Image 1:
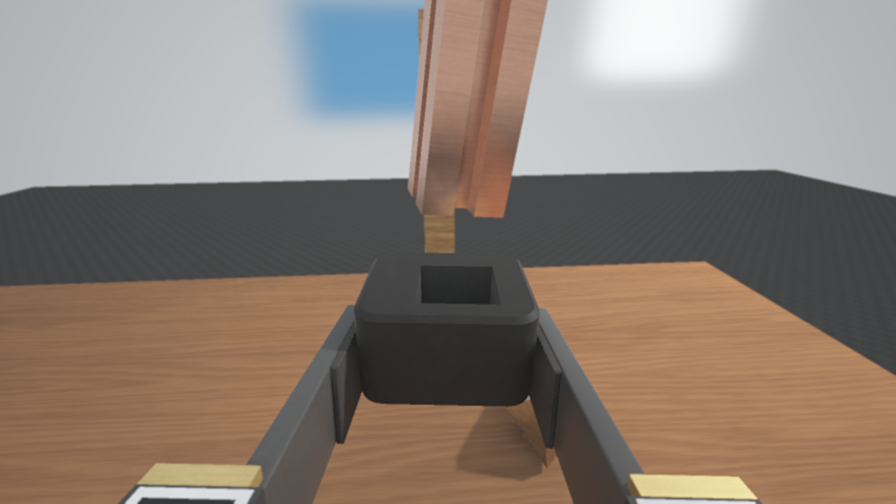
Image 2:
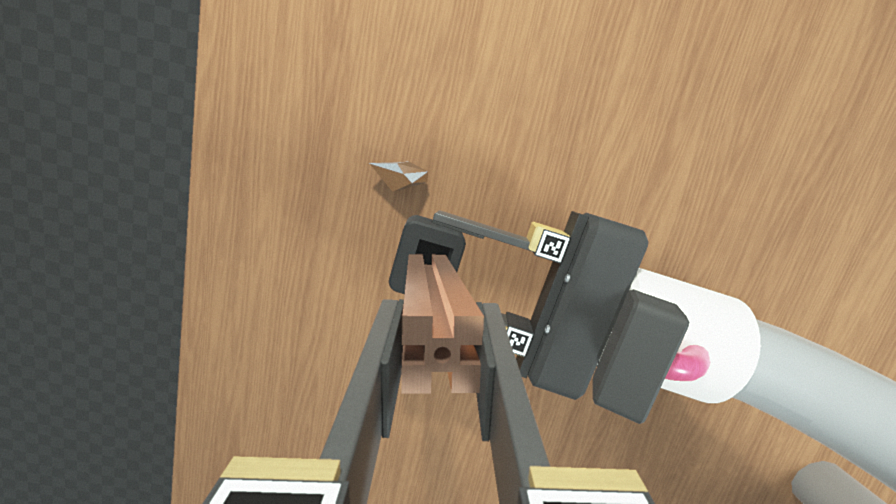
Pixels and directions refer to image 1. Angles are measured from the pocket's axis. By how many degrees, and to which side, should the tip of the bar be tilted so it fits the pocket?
7° to the right
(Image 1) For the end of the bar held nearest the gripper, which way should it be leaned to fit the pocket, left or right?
left
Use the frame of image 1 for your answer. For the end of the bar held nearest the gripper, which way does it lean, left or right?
right
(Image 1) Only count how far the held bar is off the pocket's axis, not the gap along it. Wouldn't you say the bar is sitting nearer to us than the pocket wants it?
No
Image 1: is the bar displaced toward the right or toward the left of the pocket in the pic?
toward the left
